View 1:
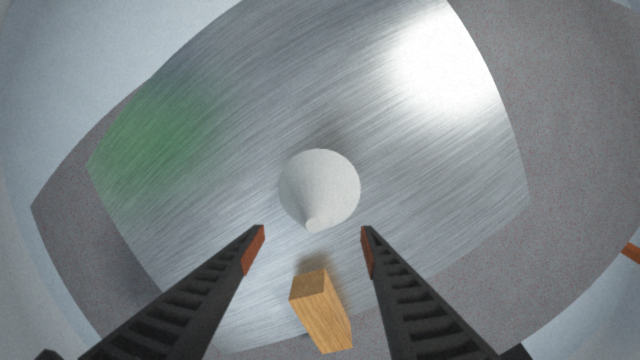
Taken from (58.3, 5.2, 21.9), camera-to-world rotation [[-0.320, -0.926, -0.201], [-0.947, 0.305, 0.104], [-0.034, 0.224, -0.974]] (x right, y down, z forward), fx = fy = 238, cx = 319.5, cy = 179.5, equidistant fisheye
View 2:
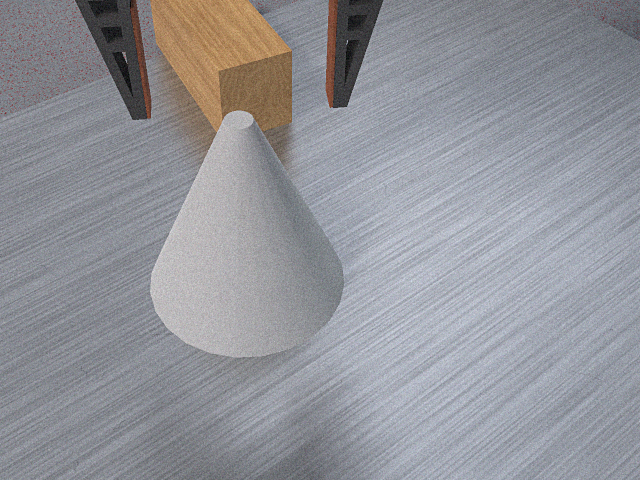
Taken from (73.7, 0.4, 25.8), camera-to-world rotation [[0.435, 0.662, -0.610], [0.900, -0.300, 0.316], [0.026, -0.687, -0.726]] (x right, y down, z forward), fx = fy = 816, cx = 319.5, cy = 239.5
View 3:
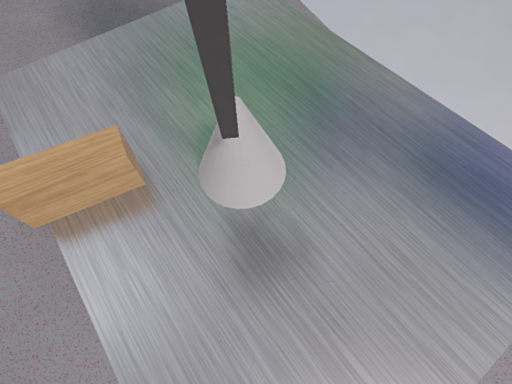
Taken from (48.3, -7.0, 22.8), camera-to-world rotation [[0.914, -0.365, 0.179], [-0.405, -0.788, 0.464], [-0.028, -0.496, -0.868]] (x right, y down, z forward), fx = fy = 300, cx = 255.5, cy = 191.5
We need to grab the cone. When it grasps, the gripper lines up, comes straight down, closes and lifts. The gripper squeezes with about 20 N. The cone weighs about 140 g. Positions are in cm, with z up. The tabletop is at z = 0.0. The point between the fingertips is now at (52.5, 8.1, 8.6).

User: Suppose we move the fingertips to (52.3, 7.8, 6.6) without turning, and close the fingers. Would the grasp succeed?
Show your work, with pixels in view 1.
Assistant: Open fingertips: (276, 220) and (361, 221)
Their height above the table: 6.6 cm
Way in: clear.
The fingers overlap it by 1.7 cm from their tips.
Width at the pads: 2.3 cm
Once gripped, the pads press on it about 25° from head-on.
Weight: about 140 g
Center of mass: (317, 197), 0.4 cm horizontally from the middle of where it's gripped
The pads can hold that.
Answer: Yes.
